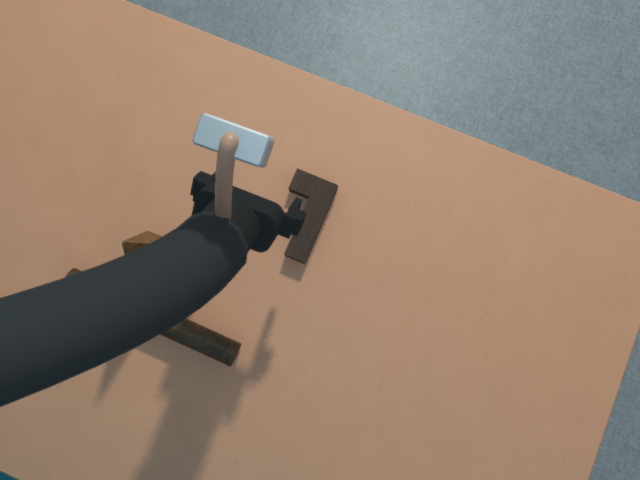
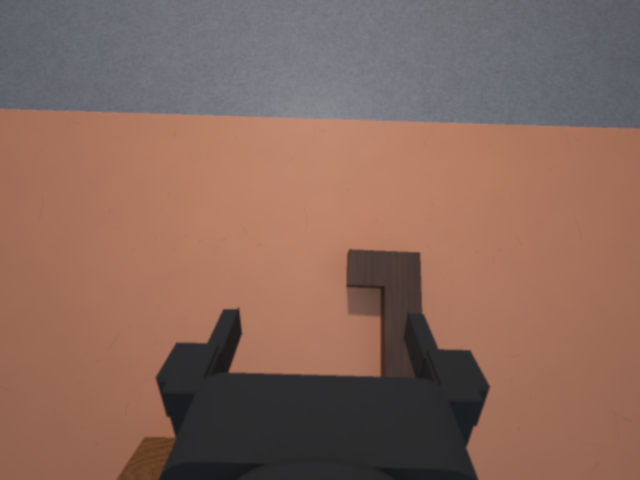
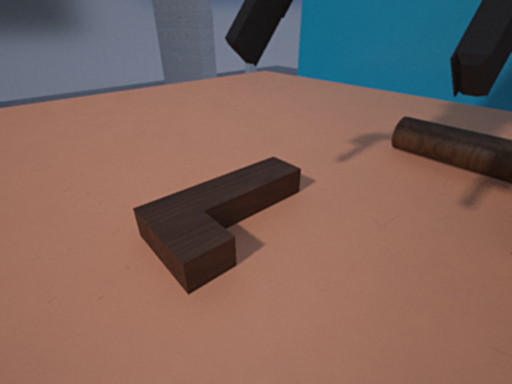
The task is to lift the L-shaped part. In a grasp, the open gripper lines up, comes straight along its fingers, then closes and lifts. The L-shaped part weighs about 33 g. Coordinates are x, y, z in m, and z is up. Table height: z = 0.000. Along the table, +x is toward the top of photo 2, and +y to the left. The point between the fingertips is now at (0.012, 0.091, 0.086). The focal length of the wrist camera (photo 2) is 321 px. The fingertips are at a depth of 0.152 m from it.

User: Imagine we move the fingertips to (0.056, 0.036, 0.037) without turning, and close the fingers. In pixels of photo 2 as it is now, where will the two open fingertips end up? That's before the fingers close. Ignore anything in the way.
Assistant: (347, 252) and (466, 255)

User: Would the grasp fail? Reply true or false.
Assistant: true

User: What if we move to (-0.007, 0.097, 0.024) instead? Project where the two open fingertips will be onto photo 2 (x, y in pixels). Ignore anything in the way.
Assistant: (253, 351) and (374, 355)

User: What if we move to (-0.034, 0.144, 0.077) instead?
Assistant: (126, 422) and (292, 427)
